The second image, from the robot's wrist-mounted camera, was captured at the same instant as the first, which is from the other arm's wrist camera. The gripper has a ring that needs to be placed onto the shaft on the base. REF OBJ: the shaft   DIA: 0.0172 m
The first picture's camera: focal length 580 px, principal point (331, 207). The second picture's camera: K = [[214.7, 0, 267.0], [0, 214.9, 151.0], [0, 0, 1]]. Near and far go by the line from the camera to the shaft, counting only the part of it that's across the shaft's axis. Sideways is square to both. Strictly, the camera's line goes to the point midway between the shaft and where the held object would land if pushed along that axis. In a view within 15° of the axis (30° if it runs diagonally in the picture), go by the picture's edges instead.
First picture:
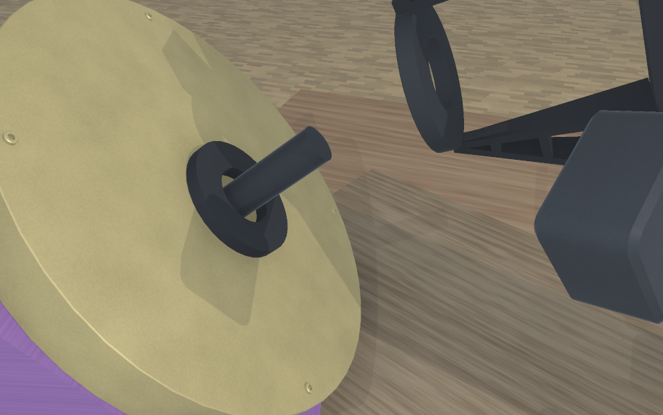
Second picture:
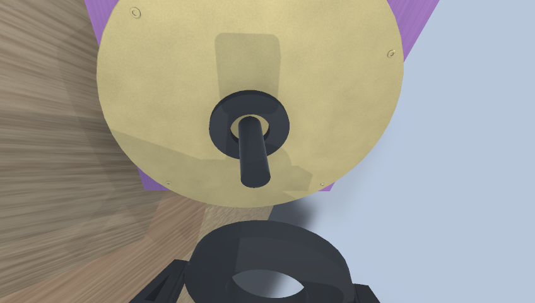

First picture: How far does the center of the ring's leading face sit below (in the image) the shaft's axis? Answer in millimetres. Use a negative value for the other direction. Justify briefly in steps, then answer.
Leading end at (423, 78), shaft at (318, 143)
Gap along the axis ≈ 53.2 mm
Pushed straight on, it lands at (318, 151)
Its miss has a component of 6.4 px toward the bottom of the picture
Scale that way ≈ 2.35 px/mm
Offset = 6.4 / 2.35 = 2.7 mm
Final answer: 2.7
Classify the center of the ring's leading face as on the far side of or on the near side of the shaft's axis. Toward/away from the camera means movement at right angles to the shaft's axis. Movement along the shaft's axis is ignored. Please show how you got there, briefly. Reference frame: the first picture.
The first picture: leading end at (423, 78), shaft at (318, 143)
The second picture: leading end at (268, 276), shaft at (255, 178)
Let g be the gap along the axis, d the offset away from the first picture's camera, and s the offset downward in the first picture
s ≈ 2.7 mm
In the first picture it looks 47.3 mm out along the axis: 0.93 g + 0.38 d = 47.3
In the second picture it looks 0.4 mm across the axis (right is positive): -0.53 d - 0.85 s = 0.4
Solving: g = 52.9 mm, d = -5.1 mm
Final answer: Near side
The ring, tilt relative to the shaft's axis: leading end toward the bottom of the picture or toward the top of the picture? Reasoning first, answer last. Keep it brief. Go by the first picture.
Leading end at (423, 78)
10 mm back along its center line: (449, 71)
If it were straight, that would be at (446, 63)
The difference has a component of 8.3 px toward the bottom of the picture
At about 2.66 px/mm, that's 8.3 / 2.66 = 3.1 mm
Its tail end leans asin(3.1 / 10) = 18° that way, so its leading end points toward the top of the picture
Final answer: Up
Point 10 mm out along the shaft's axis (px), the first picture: (336, 130)
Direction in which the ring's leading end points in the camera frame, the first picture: [-0.88, 0.17, 0.45]
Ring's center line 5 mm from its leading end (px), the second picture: (266, 290)
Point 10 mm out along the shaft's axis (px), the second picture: (257, 192)
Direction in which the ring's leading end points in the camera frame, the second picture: [0.10, -0.48, 0.87]
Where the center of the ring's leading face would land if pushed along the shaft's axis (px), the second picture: (255, 171)
